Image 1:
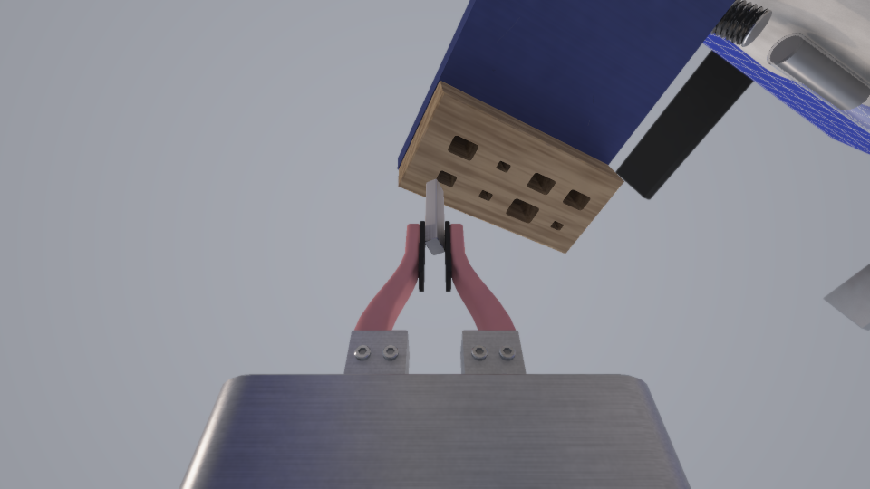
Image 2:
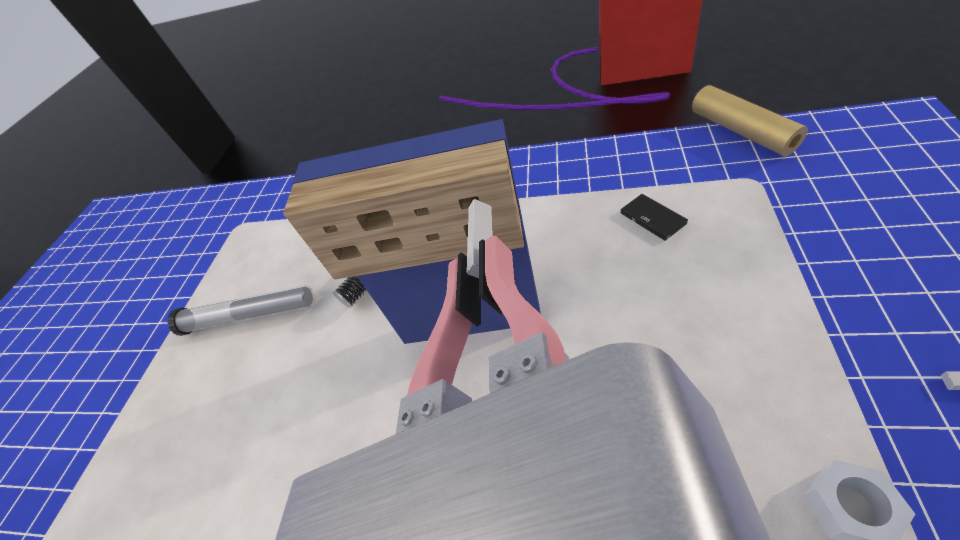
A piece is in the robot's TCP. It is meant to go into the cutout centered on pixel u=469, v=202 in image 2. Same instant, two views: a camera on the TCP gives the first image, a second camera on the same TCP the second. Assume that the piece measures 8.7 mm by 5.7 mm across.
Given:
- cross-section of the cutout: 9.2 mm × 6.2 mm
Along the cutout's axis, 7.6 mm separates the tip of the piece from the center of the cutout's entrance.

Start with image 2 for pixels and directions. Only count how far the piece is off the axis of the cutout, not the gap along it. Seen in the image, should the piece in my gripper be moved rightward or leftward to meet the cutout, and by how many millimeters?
Leftward, 4.5 mm
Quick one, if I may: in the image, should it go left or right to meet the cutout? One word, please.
left
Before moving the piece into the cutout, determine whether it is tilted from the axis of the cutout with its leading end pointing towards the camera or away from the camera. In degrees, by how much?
8° away
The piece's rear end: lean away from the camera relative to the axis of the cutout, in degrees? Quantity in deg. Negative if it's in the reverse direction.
-8
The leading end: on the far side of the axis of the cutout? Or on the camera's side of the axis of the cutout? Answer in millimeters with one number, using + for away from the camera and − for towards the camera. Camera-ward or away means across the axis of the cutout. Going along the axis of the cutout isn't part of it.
-4.1
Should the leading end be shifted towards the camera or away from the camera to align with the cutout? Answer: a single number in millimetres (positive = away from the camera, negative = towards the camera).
4.1
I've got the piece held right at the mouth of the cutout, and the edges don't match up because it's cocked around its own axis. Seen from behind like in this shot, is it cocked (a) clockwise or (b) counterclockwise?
a
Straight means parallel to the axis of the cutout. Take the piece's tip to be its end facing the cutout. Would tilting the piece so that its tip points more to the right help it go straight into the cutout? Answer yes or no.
no
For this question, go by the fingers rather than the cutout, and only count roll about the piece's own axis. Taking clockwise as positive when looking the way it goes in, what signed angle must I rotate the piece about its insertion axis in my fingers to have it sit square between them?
25°
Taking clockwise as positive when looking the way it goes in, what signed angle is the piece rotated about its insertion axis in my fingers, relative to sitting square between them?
-25°
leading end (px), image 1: [434, 187]
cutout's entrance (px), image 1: [446, 178]
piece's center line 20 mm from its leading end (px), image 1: [434, 213]
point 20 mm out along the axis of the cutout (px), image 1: [450, 198]
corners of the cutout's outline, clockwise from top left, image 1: [440, 170], [457, 177], [451, 187], [435, 180]
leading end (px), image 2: [480, 207]
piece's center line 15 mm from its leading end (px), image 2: [480, 228]
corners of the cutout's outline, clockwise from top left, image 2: [457, 199], [478, 195], [481, 206], [461, 209]
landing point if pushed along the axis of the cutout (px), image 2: [479, 195]
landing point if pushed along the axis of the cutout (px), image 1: [434, 180]
